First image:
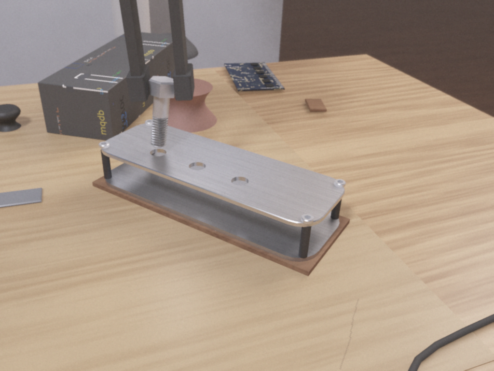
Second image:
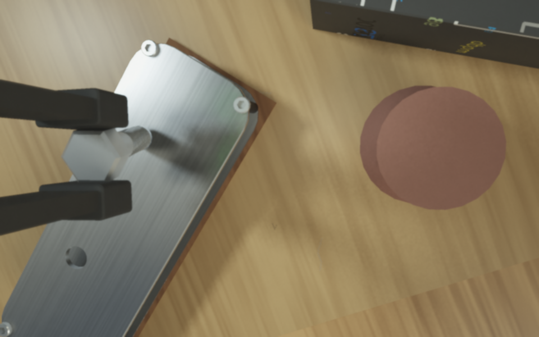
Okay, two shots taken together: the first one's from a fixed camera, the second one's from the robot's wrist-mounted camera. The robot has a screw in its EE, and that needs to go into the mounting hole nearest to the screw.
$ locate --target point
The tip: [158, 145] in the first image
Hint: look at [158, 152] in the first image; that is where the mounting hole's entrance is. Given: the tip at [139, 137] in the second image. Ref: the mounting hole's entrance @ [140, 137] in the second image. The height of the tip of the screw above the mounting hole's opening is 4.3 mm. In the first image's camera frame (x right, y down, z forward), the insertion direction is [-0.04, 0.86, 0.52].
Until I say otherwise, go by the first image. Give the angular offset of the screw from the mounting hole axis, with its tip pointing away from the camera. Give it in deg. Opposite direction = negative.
-5

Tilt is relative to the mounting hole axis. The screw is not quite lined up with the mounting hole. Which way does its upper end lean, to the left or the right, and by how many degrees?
To the right, 8°

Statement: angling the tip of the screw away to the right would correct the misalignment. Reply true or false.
true

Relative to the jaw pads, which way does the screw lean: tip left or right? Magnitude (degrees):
10° left

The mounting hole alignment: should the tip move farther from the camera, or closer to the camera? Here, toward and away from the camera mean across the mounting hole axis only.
Closer

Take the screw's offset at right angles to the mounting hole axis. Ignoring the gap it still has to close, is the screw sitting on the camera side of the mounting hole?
No

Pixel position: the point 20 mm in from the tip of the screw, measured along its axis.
[160, 114]

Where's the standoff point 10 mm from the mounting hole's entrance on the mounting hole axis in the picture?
[157, 138]

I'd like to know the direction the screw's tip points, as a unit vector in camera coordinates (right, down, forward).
[-0.15, 0.90, 0.41]

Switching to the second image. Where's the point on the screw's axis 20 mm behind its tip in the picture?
[119, 145]

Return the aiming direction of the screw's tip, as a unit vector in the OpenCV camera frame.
[0.03, -0.22, 0.98]

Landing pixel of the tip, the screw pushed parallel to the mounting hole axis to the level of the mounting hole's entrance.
[144, 137]

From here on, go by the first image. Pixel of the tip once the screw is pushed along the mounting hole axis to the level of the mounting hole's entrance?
[158, 151]

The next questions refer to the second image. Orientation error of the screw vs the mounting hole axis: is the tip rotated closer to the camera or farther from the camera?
Farther

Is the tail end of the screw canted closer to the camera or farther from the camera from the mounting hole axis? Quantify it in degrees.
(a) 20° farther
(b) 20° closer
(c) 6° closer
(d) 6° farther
c
